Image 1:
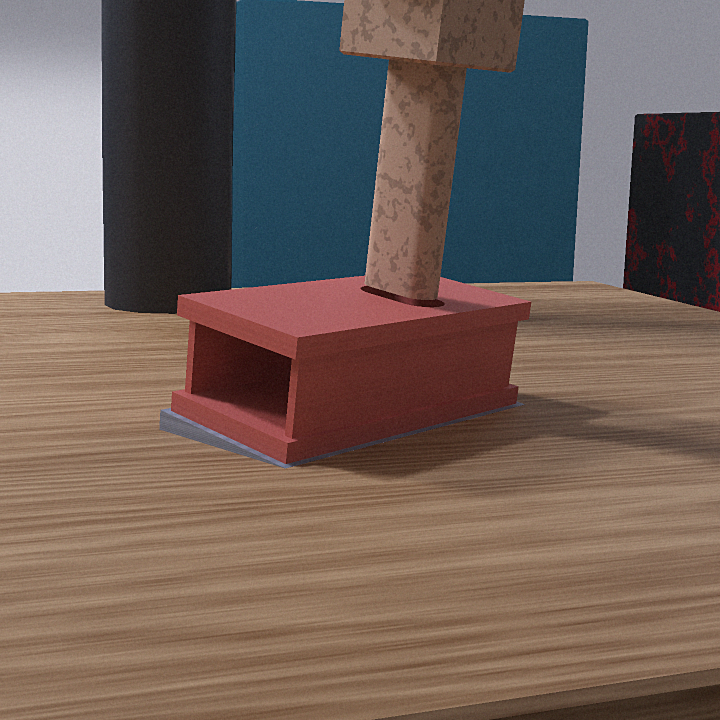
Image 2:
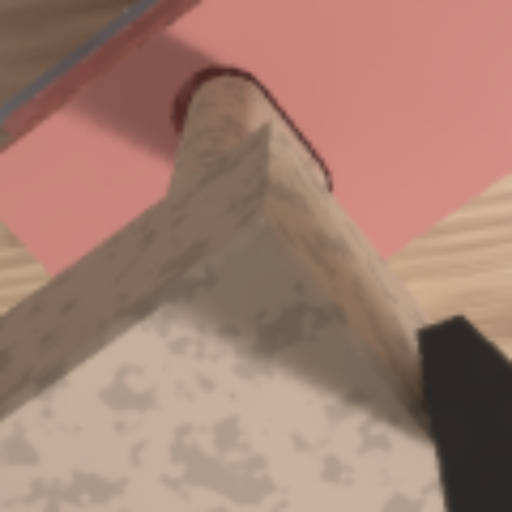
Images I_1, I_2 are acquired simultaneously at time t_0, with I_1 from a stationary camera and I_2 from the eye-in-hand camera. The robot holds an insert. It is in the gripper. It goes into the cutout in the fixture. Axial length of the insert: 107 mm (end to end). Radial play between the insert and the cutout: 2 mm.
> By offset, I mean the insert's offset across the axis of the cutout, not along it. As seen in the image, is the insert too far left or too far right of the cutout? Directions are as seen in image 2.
Too far right
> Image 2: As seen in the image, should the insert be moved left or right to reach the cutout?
Left
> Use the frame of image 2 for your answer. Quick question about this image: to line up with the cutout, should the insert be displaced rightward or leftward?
It should be displaced leftward.
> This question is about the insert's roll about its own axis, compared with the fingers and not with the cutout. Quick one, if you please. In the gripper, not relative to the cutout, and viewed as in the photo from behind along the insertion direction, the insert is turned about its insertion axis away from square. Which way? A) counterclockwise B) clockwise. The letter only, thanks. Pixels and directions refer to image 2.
A
